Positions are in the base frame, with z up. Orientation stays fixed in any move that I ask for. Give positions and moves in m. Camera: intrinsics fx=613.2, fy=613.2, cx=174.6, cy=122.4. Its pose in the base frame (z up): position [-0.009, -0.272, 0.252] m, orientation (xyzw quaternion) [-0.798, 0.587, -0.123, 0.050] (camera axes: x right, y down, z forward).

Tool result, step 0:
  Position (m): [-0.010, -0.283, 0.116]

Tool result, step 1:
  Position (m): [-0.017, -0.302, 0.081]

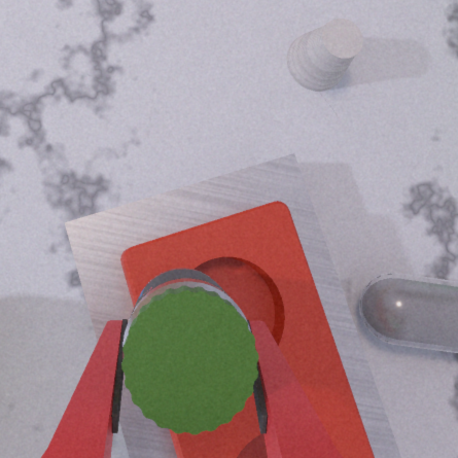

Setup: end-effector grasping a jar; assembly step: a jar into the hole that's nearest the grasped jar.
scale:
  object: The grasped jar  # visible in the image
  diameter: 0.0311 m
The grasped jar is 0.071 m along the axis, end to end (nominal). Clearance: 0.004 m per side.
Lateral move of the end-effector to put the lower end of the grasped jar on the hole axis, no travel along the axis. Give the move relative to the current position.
[0.004, -0.016, 0.000]

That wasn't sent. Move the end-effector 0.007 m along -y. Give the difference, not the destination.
[0.000, -0.007, 0.000]

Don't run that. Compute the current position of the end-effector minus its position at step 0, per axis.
[-0.007, -0.019, -0.035]
